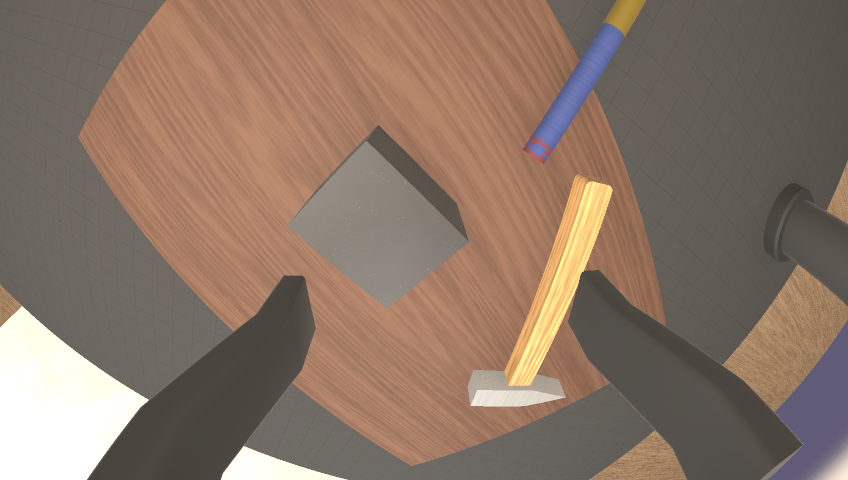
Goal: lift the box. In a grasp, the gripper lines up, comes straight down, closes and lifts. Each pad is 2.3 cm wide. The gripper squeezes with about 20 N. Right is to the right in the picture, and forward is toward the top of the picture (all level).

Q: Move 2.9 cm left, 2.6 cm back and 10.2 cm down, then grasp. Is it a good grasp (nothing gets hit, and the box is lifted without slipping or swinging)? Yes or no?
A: No
